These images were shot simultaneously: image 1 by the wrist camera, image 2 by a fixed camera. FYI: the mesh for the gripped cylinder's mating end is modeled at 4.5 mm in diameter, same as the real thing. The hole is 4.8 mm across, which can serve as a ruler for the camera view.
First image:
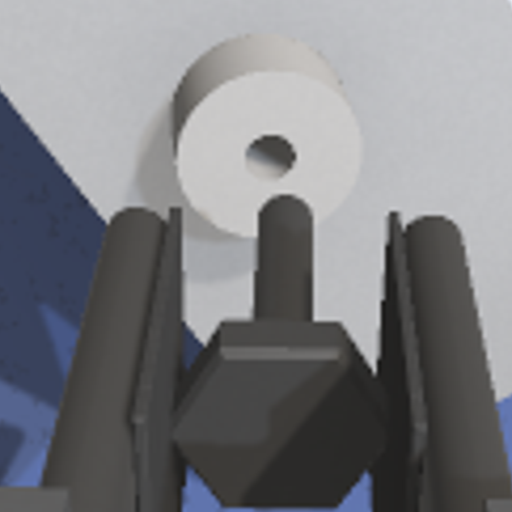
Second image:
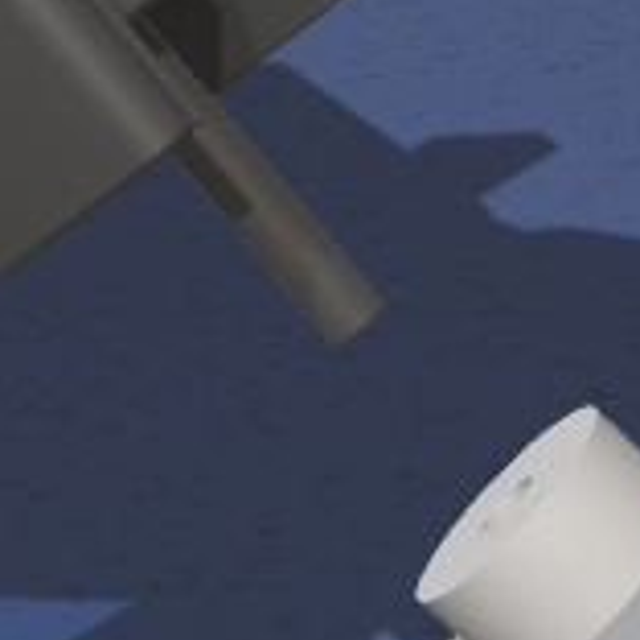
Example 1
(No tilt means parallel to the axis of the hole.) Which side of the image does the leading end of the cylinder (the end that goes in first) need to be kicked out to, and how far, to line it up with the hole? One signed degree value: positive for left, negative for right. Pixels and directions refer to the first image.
8°

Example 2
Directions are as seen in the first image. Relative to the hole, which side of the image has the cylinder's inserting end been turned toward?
Right

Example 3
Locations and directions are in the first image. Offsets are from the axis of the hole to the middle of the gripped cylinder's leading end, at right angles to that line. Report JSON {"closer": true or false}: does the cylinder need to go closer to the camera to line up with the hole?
{"closer": false}

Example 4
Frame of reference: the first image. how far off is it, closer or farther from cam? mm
closer, 3 mm

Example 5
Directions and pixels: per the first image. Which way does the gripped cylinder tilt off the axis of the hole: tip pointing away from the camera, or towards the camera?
away

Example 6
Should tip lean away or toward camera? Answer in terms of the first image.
toward
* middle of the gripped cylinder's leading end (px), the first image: (285, 218)
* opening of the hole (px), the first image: (270, 157)
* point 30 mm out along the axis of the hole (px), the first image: (319, 343)
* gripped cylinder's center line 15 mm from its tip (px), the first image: (282, 318)
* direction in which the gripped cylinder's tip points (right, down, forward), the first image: [0.01, -0.54, 0.84]
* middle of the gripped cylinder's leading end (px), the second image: (359, 325)
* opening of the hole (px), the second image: (506, 503)
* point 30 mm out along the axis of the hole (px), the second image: (174, 198)
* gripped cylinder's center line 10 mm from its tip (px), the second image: (260, 208)
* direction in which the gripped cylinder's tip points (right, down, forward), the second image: [0.62, 0.76, 0.21]
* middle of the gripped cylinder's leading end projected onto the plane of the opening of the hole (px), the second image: (531, 483)
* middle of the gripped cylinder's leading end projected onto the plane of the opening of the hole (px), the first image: (262, 133)

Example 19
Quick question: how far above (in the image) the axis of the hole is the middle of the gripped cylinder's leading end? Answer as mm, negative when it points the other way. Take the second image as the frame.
2

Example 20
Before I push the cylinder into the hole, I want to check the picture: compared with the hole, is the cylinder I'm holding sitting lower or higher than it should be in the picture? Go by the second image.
higher

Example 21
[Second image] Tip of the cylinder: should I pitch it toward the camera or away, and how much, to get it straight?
Away, 4°
